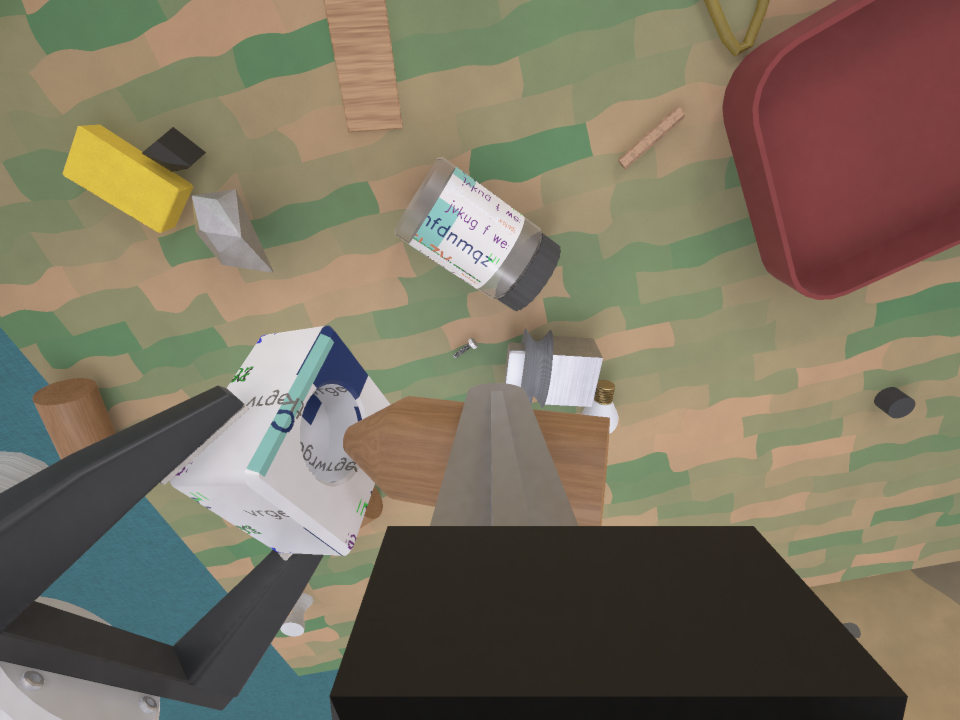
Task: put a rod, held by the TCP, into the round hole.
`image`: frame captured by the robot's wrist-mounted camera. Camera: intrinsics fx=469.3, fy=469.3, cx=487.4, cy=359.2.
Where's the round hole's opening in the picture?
(337, 432)
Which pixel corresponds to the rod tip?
(351, 439)
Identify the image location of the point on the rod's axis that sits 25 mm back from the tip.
(425, 449)
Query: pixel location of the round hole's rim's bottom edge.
(337, 482)
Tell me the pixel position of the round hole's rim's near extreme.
(302, 433)
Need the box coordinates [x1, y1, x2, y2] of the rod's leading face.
[342, 425, 358, 453]
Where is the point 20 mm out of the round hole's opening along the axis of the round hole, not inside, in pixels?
(390, 429)
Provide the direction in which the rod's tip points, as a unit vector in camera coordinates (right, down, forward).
[-0.96, -0.08, 0.28]
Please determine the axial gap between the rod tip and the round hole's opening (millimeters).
9.8 mm
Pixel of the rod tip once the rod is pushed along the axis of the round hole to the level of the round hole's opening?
(324, 440)
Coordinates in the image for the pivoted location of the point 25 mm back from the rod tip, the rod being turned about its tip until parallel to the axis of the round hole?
(423, 435)
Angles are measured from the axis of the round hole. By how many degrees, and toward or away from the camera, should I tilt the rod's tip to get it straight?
5 degrees, away from the camera.
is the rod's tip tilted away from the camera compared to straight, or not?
no
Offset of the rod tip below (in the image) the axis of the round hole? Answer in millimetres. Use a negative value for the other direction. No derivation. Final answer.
2.5
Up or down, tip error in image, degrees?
Up 10°
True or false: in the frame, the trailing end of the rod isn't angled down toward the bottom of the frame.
False
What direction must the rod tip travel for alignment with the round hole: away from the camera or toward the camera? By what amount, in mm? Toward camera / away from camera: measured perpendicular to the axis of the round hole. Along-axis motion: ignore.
away, 6.1 mm
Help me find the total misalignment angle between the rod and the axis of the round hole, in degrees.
11°
